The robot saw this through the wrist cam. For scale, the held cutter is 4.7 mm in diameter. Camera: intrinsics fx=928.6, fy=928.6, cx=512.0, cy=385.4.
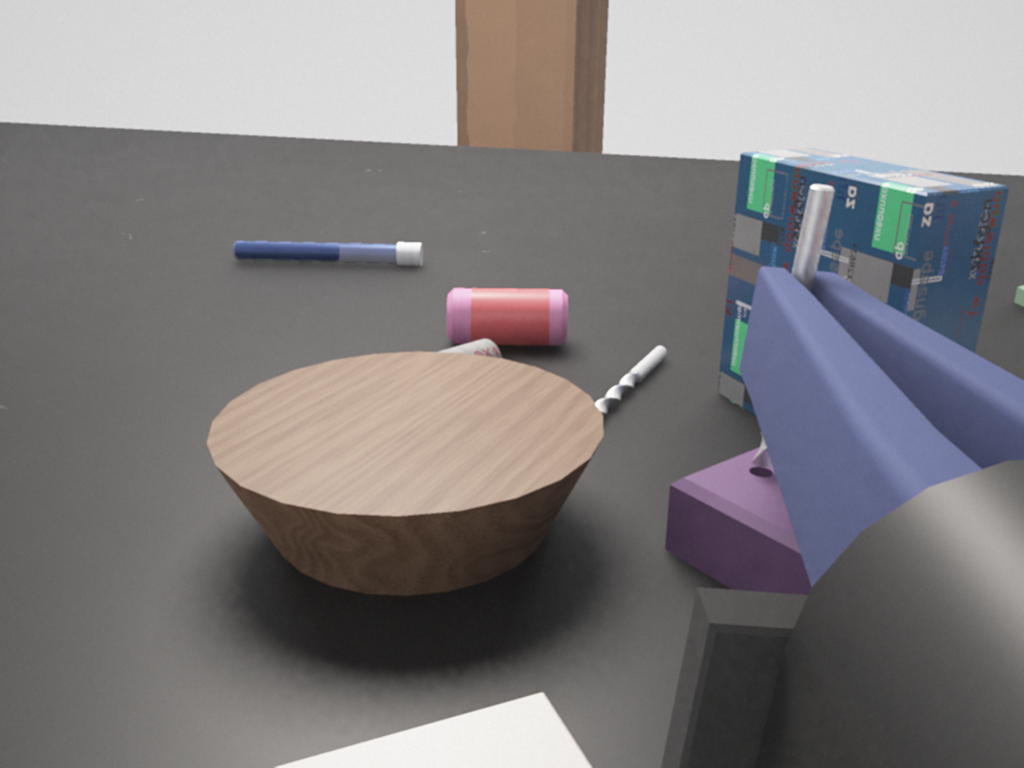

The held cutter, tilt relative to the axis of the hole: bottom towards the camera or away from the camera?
Towards
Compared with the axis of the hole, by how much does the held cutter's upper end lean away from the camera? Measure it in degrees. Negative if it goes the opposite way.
2
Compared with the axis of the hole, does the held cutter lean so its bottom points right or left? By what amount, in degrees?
5° left
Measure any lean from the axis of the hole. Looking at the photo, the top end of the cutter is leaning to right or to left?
right
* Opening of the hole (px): (761, 471)
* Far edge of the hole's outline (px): (762, 466)
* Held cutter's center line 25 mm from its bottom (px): (784, 359)
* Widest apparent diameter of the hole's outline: 24 px
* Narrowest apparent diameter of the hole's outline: 10 px
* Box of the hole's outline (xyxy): [749, 466, 773, 477]
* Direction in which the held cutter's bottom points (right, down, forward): [-0.10, 0.92, 0.37]
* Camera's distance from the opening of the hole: 21.4 cm
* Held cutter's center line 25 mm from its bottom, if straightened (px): (774, 358)
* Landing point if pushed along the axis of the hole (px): (761, 471)
